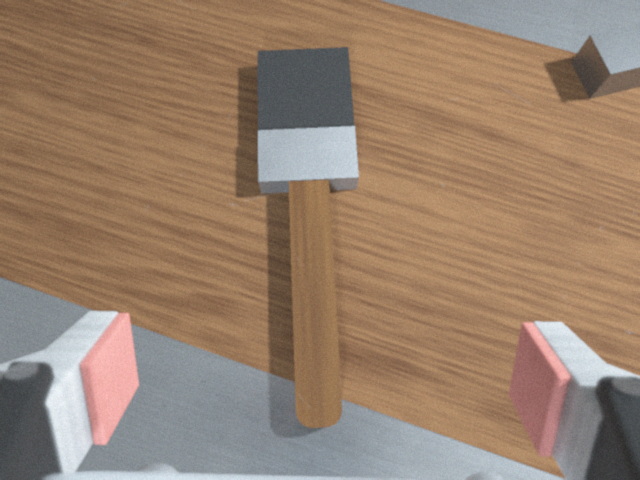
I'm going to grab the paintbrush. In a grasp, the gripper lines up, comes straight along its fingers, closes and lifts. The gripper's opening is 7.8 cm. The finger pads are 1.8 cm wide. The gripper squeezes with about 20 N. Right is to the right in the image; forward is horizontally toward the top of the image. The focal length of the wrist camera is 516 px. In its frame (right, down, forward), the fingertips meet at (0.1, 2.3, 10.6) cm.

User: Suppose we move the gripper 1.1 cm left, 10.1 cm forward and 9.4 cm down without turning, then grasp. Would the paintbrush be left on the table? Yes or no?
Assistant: Yes

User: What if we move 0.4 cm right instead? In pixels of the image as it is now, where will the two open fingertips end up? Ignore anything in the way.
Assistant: (153, 349) and (532, 358)

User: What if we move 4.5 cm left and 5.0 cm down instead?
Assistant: (43, 368) and (303, 375)

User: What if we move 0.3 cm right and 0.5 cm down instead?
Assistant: (155, 352) and (517, 361)

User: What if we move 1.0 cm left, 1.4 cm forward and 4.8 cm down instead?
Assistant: (162, 319) and (420, 325)
